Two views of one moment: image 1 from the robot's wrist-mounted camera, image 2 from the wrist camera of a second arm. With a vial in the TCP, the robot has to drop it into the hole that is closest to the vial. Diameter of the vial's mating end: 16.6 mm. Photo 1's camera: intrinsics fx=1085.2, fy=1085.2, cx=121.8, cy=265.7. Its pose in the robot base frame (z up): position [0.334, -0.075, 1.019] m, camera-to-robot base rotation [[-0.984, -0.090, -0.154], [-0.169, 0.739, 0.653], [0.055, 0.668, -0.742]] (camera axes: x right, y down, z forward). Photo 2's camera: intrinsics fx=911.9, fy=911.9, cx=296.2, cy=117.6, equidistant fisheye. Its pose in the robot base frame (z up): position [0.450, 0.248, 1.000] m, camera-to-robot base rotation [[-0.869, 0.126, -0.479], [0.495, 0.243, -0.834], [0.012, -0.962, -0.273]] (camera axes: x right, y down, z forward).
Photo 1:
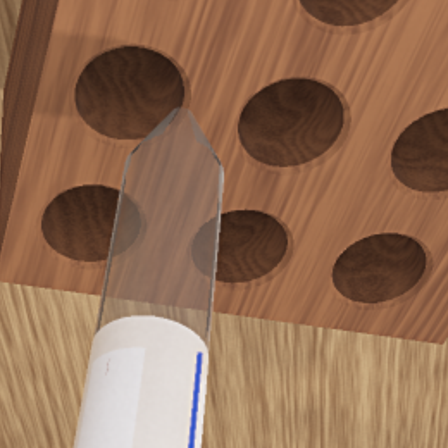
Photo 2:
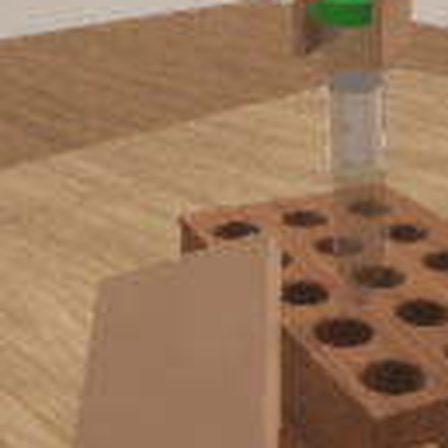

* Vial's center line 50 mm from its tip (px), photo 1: (151,338)
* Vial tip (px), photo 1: (181,116)
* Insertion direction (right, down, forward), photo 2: [-0.01, 0.96, 0.27]
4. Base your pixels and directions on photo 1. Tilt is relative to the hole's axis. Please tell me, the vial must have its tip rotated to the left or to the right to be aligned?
To the left.
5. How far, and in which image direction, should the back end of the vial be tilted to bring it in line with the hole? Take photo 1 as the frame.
11° to the right
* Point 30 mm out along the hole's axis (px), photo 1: (141,202)
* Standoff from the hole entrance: 7.5 mm
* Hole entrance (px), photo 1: (130,98)
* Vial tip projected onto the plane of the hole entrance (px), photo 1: (177,93)
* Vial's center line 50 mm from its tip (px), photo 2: (357,170)
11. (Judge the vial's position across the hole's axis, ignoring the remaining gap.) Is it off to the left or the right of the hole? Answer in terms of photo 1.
right
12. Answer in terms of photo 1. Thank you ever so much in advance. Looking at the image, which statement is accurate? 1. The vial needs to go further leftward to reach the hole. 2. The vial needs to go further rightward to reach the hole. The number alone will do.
1
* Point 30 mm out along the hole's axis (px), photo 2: (346,246)
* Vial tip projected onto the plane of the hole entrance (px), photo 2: (361,321)
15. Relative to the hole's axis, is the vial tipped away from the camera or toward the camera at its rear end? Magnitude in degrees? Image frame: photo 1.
Away, 4°
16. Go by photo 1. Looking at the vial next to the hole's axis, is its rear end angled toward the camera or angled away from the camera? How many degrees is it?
Away, 4°
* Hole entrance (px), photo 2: (343,330)
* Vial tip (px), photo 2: (362,301)
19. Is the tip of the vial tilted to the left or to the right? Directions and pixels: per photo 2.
The tip is tilted to the right.
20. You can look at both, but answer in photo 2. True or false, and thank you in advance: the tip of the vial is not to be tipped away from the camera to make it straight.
True
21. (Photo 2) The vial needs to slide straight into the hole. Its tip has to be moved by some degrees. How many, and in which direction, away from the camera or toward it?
11 degrees, toward the camera.
